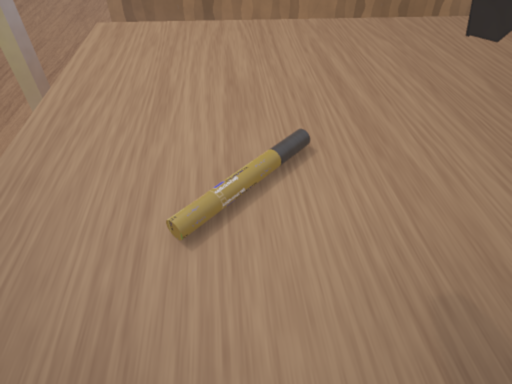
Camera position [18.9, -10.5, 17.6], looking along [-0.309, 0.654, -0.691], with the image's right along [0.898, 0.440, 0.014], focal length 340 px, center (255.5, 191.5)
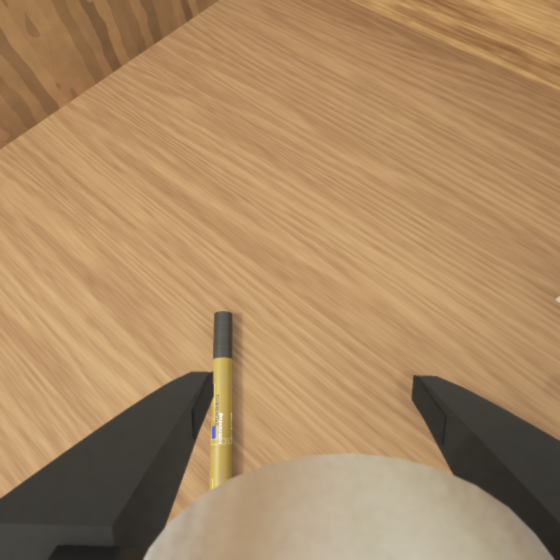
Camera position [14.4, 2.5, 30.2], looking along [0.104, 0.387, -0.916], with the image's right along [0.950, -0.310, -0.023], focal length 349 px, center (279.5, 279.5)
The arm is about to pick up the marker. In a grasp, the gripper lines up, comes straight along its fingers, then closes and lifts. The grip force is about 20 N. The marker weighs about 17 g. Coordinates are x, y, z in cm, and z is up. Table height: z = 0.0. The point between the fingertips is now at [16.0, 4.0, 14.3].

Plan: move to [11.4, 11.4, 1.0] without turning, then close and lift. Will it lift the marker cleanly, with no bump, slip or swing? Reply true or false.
true

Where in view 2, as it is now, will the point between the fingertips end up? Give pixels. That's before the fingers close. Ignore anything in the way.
[222, 336]

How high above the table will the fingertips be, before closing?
1.0 cm

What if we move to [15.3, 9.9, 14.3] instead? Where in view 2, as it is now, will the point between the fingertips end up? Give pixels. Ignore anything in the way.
[258, 273]

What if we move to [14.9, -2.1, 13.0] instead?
[336, 547]

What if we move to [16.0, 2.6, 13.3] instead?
[321, 417]

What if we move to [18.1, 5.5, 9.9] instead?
[332, 358]

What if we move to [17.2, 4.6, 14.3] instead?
[333, 363]

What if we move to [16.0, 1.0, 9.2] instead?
[325, 451]

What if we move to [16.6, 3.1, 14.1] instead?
[331, 400]

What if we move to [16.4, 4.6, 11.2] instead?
[310, 378]
